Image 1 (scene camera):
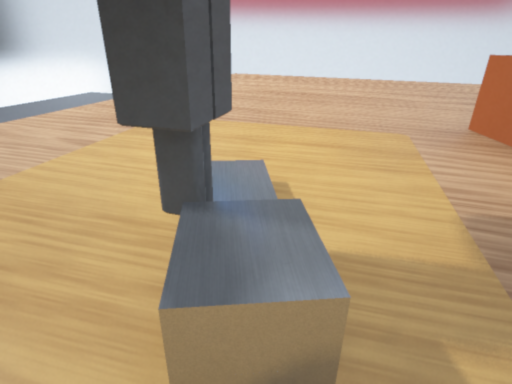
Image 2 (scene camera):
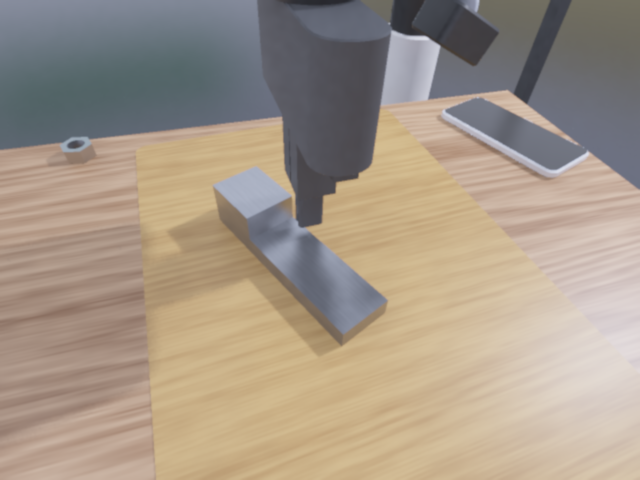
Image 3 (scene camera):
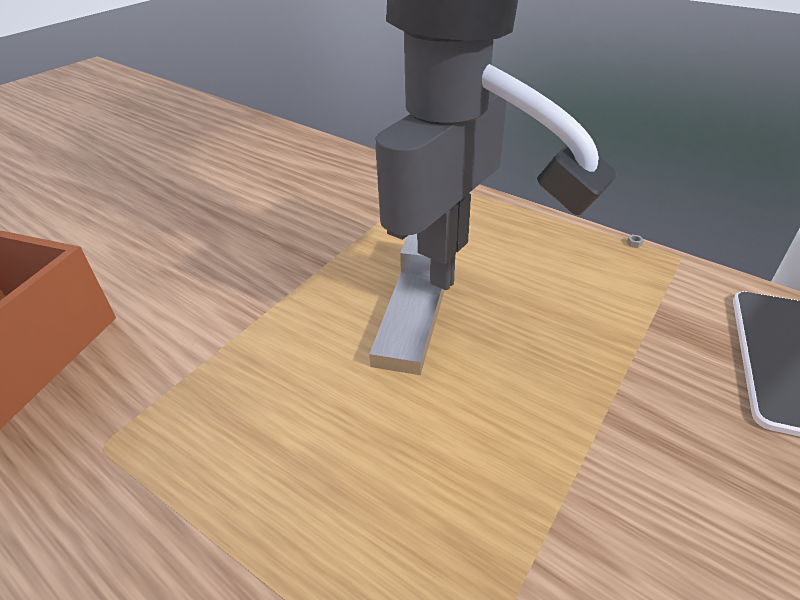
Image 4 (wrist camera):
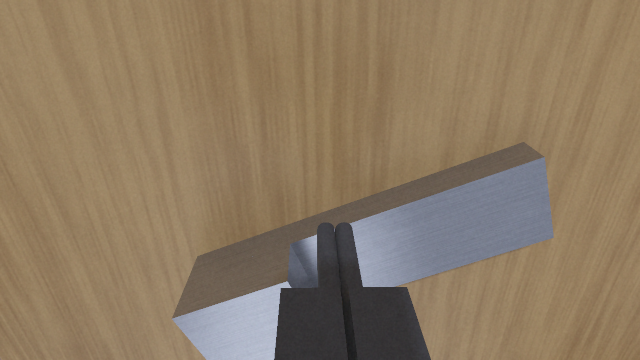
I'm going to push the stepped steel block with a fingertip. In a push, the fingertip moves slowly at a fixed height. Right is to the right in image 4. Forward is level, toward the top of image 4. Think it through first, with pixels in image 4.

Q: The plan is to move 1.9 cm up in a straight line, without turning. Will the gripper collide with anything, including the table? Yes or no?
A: Path of the gripper's tip: [334, 240] to [337, 275]
Height above the table: 2.4 cm to 4.3 cm
Nothing is in the way.
Answer: No
